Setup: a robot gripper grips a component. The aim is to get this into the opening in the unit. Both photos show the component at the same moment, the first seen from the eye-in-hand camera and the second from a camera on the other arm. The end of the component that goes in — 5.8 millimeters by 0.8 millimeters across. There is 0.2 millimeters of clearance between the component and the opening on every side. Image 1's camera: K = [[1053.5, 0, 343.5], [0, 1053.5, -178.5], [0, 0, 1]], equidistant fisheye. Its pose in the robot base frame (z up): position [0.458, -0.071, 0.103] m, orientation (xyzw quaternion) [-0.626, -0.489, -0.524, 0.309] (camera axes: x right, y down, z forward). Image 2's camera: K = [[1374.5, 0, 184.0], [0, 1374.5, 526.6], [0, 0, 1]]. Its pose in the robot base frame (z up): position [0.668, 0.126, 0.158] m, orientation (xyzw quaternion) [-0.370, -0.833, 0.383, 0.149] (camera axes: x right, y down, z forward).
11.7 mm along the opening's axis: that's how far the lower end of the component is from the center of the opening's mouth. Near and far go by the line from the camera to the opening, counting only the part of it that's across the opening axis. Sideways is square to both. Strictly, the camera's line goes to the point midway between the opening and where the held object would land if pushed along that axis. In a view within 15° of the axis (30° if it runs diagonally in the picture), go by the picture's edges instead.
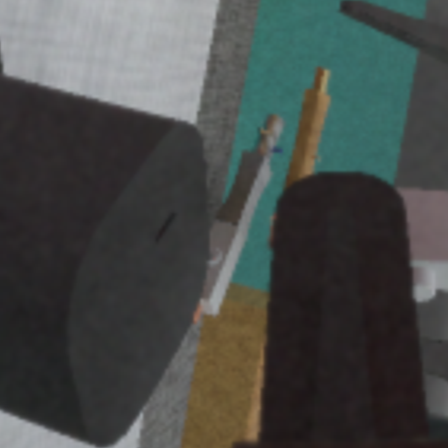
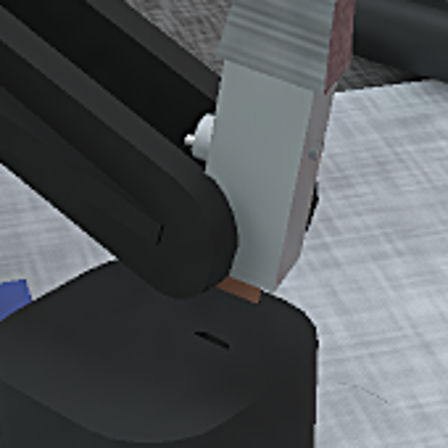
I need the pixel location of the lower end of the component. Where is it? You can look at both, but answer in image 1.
(270, 229)

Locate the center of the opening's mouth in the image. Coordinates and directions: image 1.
(165, 225)

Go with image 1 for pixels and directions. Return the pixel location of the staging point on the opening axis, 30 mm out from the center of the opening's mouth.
(389, 280)

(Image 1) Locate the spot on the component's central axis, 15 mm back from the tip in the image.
(382, 237)

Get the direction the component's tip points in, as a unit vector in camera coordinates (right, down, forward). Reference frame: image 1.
[-1.00, -0.04, 0.09]

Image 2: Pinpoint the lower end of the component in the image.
(238, 294)

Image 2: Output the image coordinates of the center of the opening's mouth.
(213, 339)

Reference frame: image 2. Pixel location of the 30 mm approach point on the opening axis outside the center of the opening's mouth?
(208, 131)

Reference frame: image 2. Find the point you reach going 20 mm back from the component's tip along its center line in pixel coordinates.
(264, 157)

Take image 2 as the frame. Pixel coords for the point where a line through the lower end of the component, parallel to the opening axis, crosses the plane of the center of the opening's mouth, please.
(239, 370)

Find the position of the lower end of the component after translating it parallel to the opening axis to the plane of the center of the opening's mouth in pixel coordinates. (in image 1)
(190, 209)

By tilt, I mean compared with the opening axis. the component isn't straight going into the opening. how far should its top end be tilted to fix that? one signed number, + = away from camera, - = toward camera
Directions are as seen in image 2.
+7°

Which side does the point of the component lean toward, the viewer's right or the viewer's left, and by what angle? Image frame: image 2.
The viewer's left, 9°

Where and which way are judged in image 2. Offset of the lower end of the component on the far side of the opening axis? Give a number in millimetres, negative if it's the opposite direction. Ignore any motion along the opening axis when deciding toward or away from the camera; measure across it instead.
-7.5

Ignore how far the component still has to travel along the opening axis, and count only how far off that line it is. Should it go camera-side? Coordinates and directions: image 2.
No.

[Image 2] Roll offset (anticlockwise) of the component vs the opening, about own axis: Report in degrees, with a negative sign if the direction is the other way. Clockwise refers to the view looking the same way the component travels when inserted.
18

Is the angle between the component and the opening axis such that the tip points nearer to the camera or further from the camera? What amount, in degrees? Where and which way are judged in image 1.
7° nearer
